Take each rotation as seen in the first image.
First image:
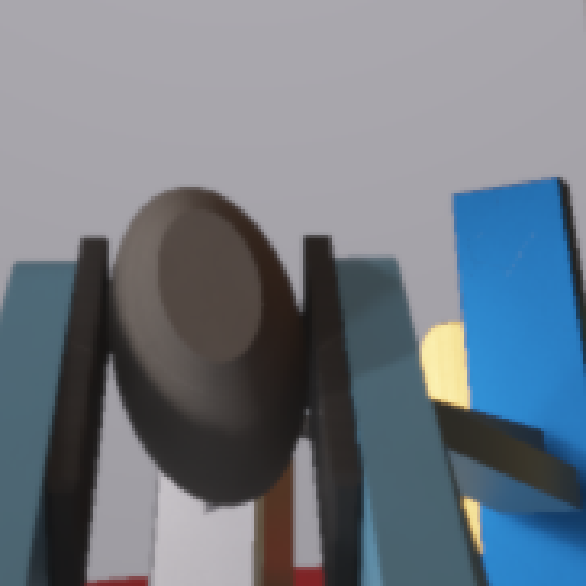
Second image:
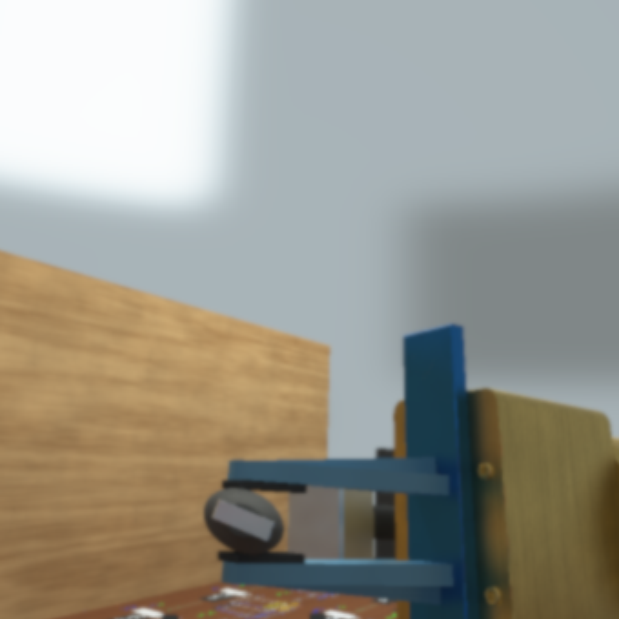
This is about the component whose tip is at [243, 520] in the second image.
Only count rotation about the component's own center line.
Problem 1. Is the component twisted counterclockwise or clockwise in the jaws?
counterclockwise
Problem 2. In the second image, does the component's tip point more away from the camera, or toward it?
toward
